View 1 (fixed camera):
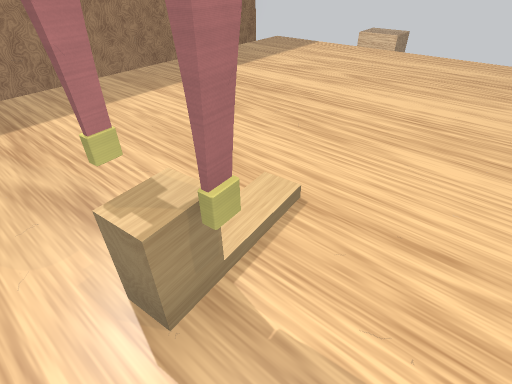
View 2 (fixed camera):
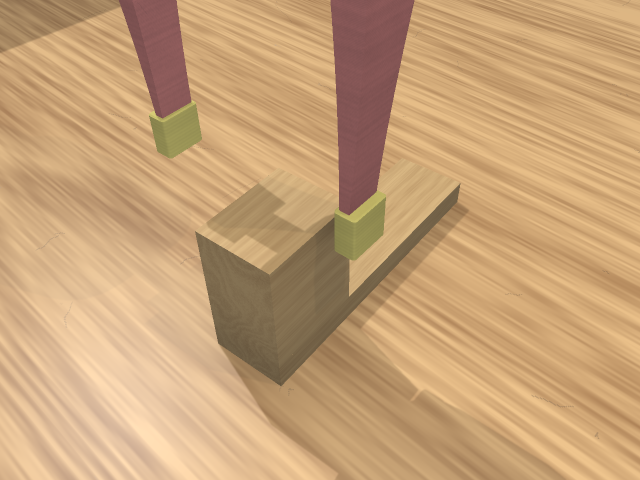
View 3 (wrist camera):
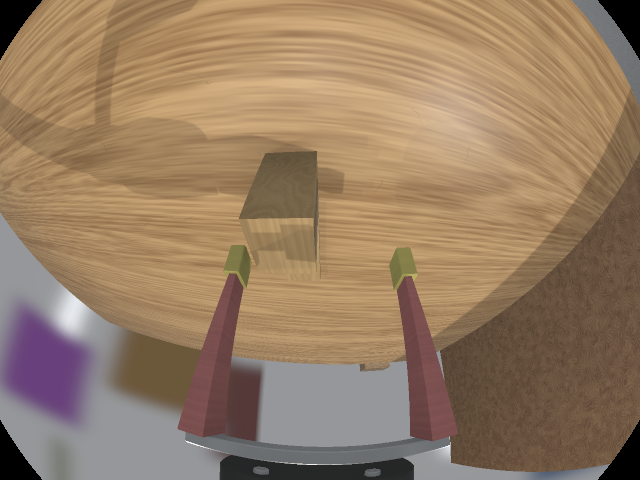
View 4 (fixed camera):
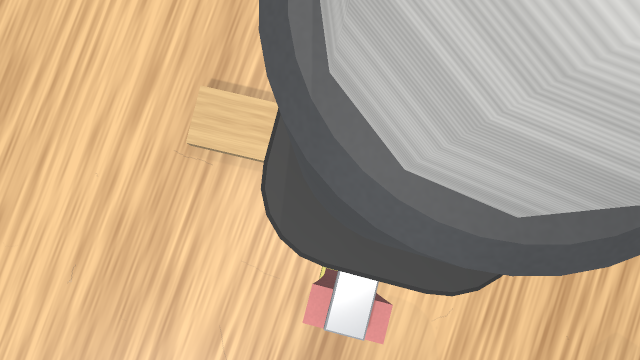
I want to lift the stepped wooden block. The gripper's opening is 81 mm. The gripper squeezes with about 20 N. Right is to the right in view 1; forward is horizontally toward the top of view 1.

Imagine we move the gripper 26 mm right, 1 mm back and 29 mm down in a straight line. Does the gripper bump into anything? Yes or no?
No
